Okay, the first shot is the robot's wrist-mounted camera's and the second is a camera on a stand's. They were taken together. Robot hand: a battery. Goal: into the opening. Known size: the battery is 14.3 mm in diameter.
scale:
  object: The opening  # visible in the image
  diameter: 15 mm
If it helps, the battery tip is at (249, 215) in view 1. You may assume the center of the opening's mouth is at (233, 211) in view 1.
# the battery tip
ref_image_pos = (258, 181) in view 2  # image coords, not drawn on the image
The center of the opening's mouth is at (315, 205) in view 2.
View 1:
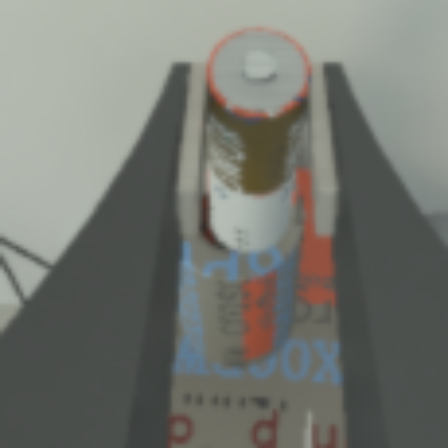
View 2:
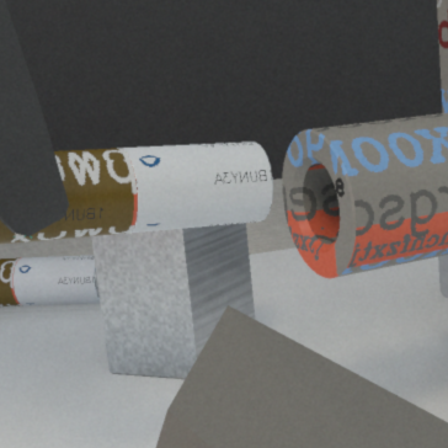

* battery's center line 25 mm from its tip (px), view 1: (253, 152)
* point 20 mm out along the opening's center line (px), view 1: (231, 159)
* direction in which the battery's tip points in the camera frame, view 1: [-0.03, 0.56, 0.83]
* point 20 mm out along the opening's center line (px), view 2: (213, 221)
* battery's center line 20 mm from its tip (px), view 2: (148, 189)
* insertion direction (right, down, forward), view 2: [0.81, -0.18, 0.56]
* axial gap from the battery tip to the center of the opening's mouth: 9.5 mm
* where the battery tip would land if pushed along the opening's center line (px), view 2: (304, 175)
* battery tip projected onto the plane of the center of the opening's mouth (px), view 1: (249, 237)

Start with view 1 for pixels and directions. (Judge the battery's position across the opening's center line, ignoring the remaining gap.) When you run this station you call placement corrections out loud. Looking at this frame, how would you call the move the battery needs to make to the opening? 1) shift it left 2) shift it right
1

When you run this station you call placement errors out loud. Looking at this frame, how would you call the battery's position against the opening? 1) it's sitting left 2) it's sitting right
2

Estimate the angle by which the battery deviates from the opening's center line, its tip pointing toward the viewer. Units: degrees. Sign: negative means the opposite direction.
-3.9

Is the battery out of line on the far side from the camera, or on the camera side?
On the camera side, 5.5 mm.

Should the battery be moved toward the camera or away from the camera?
away from the camera

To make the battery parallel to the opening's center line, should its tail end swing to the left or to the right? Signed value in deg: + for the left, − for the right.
1.7

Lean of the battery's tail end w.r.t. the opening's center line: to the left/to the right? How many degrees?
1.7° right

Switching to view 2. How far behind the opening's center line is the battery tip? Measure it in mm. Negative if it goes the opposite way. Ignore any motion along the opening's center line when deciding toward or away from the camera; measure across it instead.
2.4
